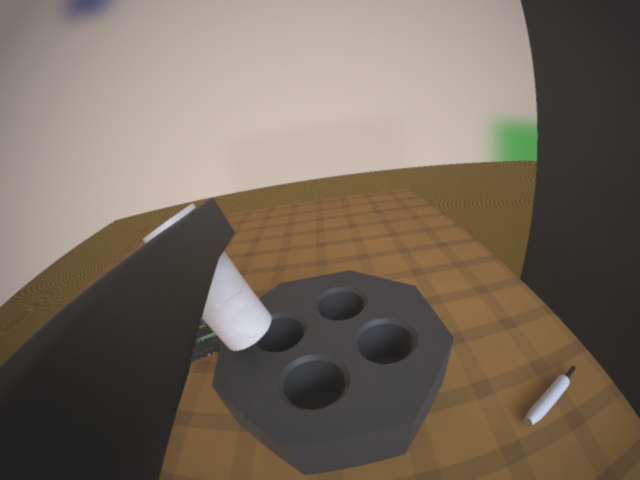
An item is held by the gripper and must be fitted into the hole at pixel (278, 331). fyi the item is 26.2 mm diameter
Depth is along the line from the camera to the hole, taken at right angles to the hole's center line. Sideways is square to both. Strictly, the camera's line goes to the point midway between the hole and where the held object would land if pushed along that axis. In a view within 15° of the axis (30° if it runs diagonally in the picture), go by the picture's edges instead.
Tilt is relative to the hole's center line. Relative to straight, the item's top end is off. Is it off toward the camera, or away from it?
away
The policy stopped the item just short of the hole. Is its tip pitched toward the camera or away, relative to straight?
Its tip is pitched toward the camera.
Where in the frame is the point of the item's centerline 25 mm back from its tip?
(218, 292)
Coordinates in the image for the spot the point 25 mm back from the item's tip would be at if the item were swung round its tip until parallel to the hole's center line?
(233, 288)
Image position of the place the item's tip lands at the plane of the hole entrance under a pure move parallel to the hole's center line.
(255, 345)
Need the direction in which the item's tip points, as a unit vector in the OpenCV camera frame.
[0.46, 0.81, 0.35]
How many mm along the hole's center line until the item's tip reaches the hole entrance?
10 mm
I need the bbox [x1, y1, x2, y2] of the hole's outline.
[253, 314, 303, 349]
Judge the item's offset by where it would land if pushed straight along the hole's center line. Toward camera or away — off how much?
5 mm toward the camera.
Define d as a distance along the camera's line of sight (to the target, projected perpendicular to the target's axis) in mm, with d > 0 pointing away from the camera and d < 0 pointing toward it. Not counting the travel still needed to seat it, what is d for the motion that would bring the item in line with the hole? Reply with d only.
5
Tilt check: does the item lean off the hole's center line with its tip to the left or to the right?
Right
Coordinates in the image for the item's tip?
(249, 331)
